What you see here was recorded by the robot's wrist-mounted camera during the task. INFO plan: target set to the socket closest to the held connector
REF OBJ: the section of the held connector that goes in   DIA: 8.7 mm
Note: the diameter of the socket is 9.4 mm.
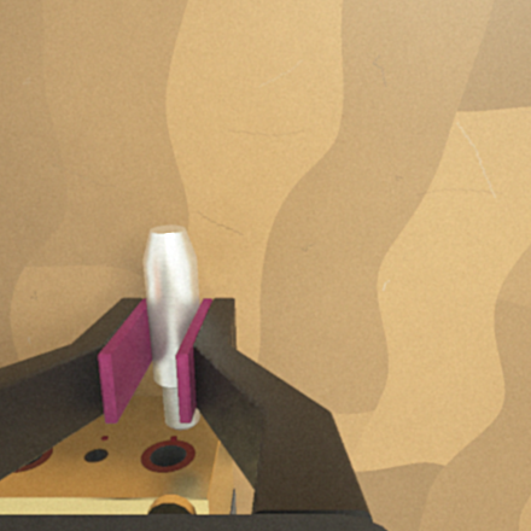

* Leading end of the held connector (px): [182, 423]
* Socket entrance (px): [168, 455]
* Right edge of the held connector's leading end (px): [194, 421]
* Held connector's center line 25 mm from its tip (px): [176, 334]
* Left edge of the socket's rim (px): [149, 458]
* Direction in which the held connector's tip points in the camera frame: [0.00, 0.94, 0.35]
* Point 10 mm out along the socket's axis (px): [165, 422]
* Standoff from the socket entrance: 0.009 m
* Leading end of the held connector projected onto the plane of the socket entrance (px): [185, 452]
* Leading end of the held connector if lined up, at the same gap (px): [165, 426]
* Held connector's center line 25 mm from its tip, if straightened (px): [176, 334]
